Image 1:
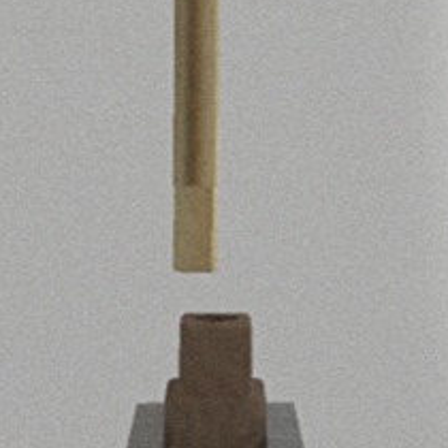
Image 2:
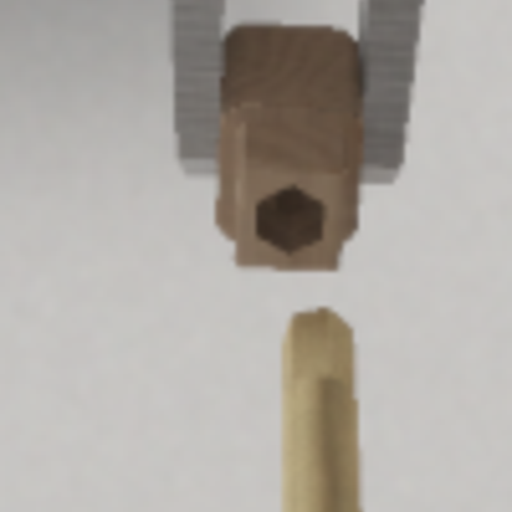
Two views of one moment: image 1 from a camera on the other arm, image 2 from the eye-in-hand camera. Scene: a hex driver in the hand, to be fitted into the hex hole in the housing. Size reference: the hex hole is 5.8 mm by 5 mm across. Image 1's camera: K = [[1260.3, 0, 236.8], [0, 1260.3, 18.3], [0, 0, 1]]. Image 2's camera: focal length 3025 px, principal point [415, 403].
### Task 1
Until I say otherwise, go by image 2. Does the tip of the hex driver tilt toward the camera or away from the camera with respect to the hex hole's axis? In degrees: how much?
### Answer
toward, 4°
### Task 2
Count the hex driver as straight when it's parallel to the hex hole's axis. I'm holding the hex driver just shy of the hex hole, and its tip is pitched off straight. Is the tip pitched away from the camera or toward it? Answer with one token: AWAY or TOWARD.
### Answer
TOWARD
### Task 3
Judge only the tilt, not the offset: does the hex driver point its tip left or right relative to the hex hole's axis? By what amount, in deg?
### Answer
0°
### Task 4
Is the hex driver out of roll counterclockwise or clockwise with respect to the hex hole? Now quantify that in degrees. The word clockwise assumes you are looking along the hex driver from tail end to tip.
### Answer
clockwise, 13°
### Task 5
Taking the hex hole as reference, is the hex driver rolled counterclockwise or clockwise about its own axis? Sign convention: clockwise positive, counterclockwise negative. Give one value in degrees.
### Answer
13
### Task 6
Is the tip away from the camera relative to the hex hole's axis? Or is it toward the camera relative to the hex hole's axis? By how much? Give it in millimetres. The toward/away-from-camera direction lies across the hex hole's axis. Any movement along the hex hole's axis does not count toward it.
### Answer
away, 7.4 mm
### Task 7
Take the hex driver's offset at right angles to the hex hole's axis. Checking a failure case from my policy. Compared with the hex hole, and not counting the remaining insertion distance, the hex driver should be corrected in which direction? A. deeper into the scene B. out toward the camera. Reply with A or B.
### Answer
B
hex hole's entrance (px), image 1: [215, 318]
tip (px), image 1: [195, 271]
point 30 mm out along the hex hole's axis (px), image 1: [216, 51]
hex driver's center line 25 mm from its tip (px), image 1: [196, 61]
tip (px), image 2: [317, 334]
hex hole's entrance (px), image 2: [290, 220]
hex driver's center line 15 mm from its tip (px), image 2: [320, 446]
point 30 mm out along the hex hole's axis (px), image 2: [293, 418]
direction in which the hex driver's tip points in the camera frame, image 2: [-0.04, -0.55, 0.84]
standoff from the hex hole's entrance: 4.2 mm
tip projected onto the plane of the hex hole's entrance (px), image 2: [317, 308]
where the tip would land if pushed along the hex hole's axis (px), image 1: [195, 308]
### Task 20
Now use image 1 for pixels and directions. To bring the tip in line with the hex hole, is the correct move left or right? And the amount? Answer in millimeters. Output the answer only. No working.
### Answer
right, 2.3 mm
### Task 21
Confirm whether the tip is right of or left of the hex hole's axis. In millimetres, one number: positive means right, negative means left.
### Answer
-2.3
